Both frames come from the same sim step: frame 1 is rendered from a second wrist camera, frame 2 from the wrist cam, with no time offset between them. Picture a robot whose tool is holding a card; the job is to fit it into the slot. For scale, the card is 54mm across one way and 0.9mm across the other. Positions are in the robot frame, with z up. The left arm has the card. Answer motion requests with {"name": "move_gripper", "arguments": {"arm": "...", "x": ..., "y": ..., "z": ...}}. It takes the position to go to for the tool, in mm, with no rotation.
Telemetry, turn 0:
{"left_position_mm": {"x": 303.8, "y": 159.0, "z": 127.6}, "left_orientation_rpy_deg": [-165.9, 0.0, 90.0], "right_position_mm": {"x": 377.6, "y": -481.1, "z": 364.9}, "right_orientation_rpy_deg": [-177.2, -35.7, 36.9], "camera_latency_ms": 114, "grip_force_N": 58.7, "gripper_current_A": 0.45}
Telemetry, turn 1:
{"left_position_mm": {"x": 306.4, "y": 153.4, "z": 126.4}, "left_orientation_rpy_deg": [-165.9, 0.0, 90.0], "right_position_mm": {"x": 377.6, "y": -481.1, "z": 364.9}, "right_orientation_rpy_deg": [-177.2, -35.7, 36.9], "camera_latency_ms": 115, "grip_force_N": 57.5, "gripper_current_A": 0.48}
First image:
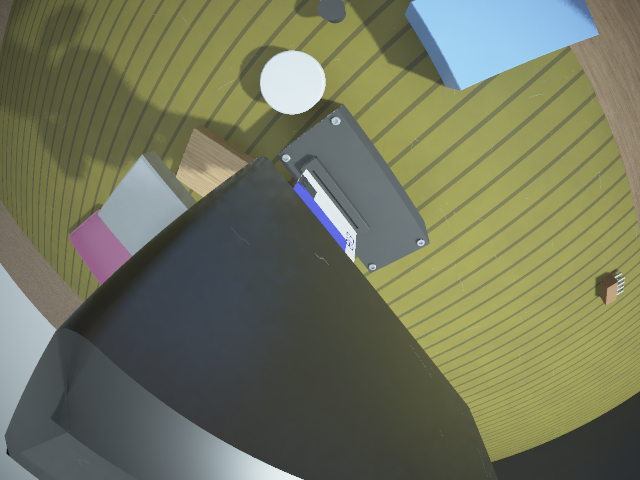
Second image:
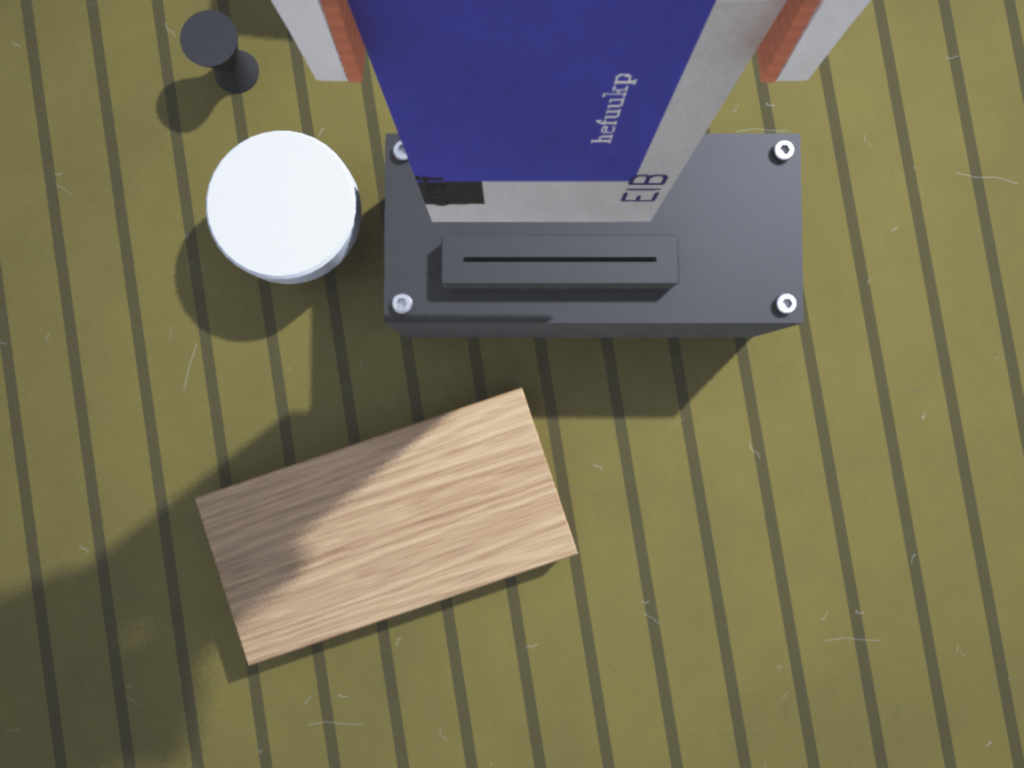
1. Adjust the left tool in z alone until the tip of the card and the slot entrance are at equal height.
{"name": "move_gripper", "arguments": {"arm": "left", "x": 306.4, "y": 153.4, "z": 106.0}}
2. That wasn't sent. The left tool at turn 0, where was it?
{"x": 303.8, "y": 159.0, "z": 127.6}
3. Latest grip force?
57.5 N
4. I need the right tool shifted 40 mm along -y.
{"name": "move_gripper", "arguments": {"arm": "right", "x": 377.6, "y": -521.1, "z": 364.9}}
